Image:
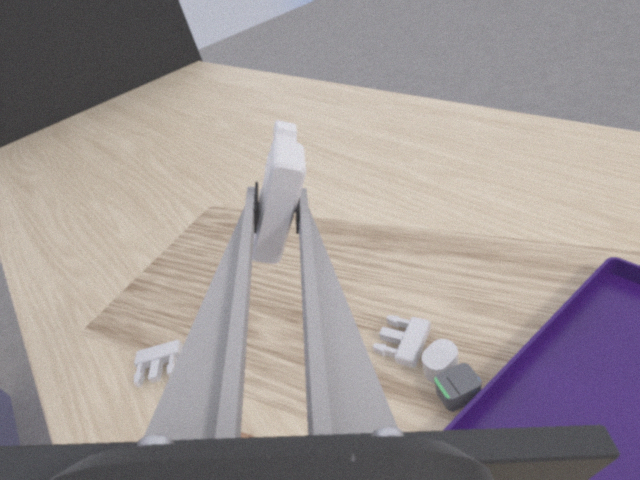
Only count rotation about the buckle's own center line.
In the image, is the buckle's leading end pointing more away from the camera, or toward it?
away

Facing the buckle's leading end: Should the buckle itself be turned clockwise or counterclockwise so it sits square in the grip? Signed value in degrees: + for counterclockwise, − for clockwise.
-11

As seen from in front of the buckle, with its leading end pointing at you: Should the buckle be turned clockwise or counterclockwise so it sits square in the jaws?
clockwise

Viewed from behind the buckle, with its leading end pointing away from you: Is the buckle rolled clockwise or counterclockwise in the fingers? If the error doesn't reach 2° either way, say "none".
clockwise

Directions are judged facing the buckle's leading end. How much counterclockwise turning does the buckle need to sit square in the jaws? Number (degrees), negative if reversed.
-11
